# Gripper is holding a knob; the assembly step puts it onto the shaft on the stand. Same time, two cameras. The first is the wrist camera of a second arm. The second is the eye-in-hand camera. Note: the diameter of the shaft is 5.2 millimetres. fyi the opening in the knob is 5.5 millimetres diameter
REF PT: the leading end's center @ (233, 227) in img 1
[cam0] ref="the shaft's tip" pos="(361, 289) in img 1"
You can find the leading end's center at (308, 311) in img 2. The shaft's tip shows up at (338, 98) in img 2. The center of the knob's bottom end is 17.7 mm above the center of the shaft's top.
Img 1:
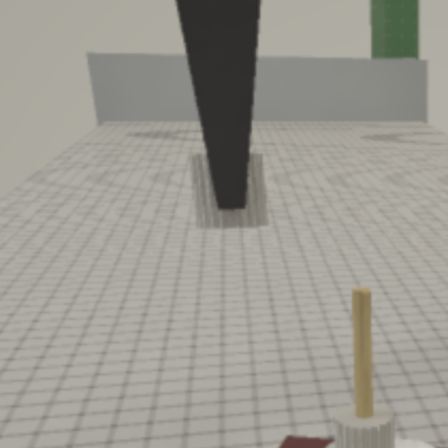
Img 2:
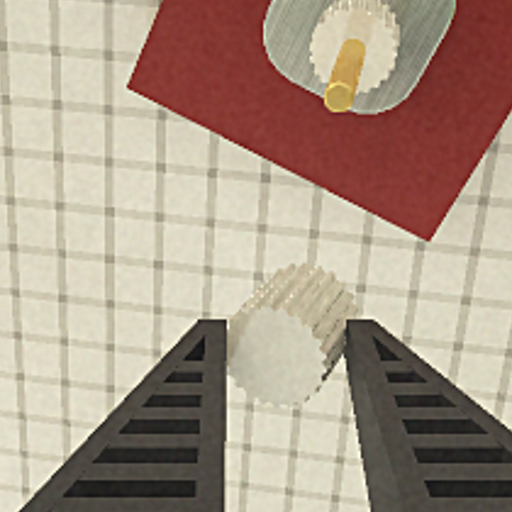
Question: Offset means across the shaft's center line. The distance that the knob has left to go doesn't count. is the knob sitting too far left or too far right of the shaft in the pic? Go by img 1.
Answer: too far left

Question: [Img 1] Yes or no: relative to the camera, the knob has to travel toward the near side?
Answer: No

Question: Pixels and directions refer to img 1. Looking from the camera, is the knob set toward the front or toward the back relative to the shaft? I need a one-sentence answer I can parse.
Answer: It is set toward the front.

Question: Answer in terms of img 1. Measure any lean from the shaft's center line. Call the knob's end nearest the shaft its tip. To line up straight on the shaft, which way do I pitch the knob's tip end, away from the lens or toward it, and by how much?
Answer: Away from the lens, 13°

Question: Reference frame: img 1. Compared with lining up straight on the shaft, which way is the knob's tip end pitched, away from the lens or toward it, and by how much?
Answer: Toward the lens, 13°
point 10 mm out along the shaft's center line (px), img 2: (334, 113)
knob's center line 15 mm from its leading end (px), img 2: (278, 350)
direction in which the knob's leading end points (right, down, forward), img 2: [0.38, -0.43, 0.82]
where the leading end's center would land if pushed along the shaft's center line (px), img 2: (318, 270)
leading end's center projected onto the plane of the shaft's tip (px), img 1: (239, 295)

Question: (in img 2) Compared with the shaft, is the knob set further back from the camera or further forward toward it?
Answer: Further back

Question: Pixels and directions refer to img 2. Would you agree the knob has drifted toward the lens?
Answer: No
